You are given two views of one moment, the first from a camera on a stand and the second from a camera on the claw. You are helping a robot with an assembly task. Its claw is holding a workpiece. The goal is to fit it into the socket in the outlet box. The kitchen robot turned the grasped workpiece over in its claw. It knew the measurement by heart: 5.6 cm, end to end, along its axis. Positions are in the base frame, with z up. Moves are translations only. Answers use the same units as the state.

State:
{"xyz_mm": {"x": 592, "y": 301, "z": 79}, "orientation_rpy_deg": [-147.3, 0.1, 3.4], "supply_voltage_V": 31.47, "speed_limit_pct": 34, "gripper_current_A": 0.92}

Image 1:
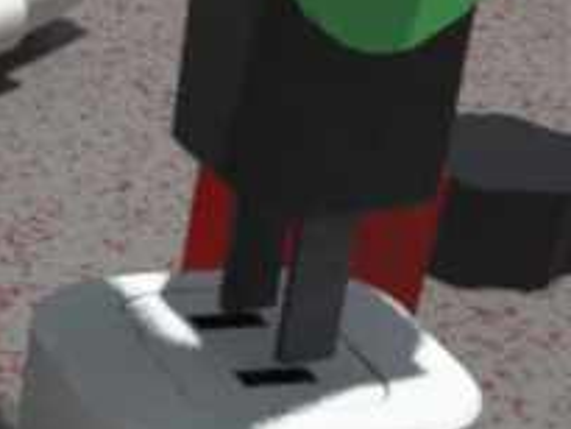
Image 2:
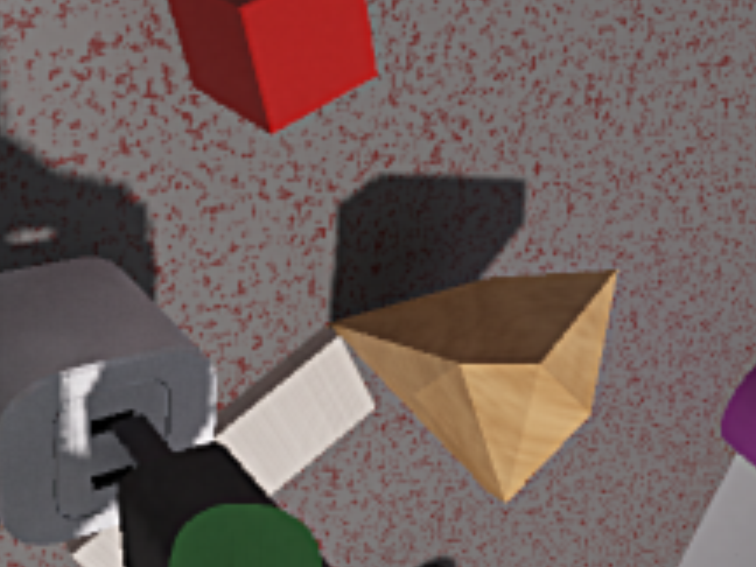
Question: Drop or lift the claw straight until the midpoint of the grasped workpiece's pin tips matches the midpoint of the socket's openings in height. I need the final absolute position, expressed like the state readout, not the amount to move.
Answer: {"x": 592, "y": 301, "z": 78}

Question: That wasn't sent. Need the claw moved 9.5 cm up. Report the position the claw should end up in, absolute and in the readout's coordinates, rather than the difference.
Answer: {"x": 592, "y": 301, "z": 174}
